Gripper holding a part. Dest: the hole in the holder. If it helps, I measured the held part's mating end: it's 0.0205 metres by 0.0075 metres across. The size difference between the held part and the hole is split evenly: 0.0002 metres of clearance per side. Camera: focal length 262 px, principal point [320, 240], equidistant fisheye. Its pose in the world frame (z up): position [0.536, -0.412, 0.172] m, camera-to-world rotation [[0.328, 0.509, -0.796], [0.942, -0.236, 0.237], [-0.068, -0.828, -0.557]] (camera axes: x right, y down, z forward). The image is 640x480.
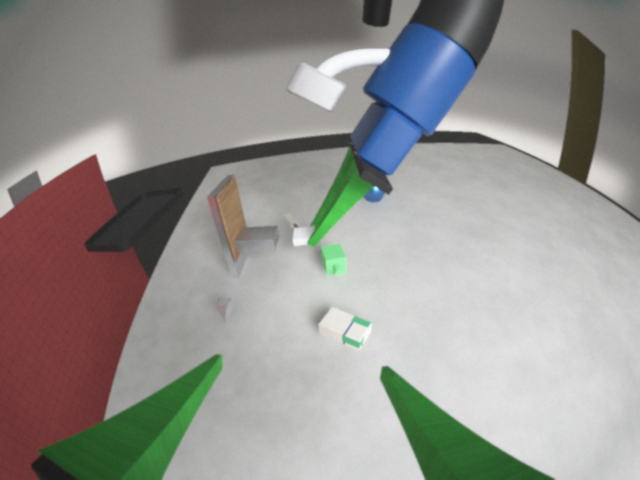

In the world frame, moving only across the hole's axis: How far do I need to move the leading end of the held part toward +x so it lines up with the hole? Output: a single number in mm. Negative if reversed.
3.5
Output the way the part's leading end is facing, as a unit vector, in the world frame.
[-0.31, -0.95, -0.04]
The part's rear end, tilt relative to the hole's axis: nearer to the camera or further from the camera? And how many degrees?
2° further
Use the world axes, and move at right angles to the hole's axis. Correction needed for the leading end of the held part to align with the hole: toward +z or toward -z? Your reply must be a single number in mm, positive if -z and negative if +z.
-1.8
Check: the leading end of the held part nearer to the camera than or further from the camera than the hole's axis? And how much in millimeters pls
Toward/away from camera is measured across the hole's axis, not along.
Hard to tell from this view: probably between 2.0 mm nearer and 16.0 mm further. I'd look again from closer, or from another side.
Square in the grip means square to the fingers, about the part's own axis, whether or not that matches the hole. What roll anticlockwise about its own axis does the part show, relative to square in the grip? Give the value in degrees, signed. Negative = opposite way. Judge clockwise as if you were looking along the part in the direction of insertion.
4
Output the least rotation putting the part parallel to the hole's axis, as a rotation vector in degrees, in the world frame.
[-2, 1, -4]
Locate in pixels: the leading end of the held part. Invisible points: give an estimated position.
[293, 236]
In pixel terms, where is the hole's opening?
[276, 238]
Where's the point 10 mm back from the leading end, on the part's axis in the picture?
[303, 235]
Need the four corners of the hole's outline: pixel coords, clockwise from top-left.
[277, 229], [278, 235], [275, 247], [274, 240]
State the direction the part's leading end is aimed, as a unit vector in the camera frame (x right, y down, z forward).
[-0.99, 0.10, 0.04]
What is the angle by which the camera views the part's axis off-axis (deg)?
82
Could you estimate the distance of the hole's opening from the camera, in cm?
26.3 cm
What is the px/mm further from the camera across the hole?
0.2
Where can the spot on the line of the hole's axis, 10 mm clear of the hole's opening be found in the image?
[286, 237]
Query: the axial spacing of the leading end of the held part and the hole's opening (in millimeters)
17.0
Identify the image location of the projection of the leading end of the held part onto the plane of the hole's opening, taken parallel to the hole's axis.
[277, 237]
